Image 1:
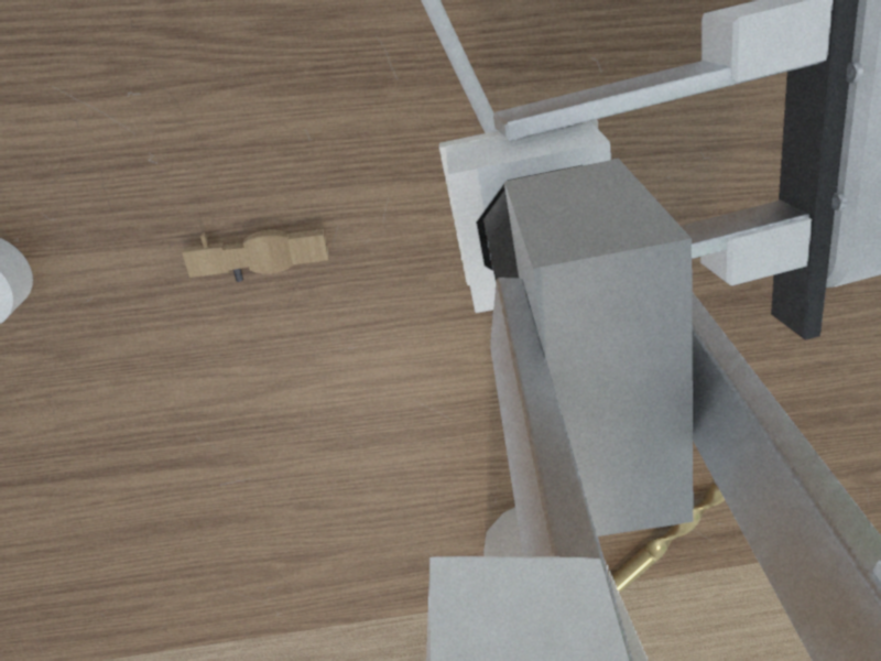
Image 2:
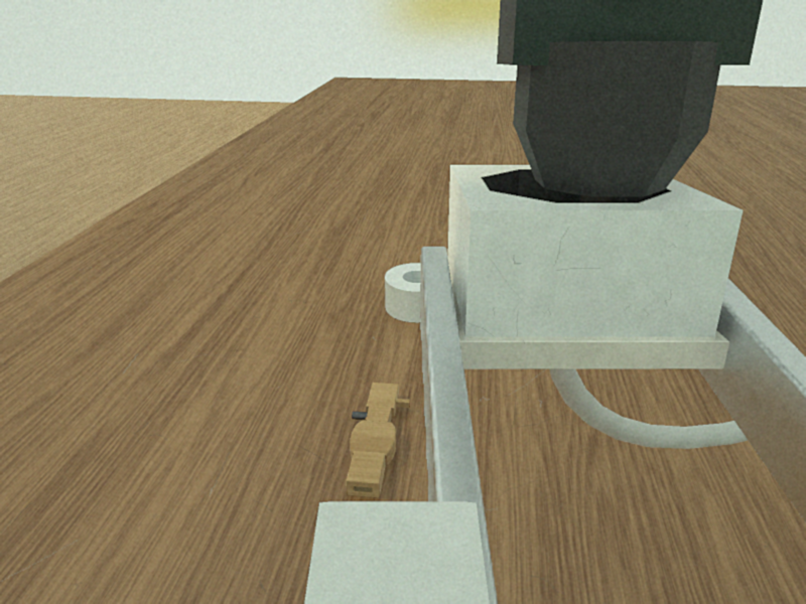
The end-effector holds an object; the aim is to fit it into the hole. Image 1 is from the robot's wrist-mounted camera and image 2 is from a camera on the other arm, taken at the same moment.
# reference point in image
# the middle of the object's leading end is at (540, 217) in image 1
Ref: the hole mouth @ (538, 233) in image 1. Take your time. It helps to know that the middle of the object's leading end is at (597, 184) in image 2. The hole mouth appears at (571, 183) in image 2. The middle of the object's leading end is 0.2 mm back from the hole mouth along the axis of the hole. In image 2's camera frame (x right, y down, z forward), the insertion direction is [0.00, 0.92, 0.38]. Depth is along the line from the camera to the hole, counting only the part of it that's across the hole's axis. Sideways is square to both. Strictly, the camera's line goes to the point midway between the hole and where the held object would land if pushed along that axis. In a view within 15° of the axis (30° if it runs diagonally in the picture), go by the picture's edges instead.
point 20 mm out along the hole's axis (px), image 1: (551, 268)
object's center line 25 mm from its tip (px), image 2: (619, 16)
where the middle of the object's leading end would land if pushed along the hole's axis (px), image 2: (597, 185)
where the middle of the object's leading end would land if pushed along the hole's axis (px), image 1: (540, 216)
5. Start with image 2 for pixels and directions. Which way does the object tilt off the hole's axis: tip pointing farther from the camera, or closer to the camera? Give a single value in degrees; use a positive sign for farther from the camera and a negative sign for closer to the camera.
0
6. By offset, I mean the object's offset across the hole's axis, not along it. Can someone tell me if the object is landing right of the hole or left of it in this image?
It's landing right of it.
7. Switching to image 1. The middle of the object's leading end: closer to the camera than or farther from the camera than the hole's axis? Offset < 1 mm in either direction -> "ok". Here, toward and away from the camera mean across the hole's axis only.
closer
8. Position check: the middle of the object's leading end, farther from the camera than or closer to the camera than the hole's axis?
closer
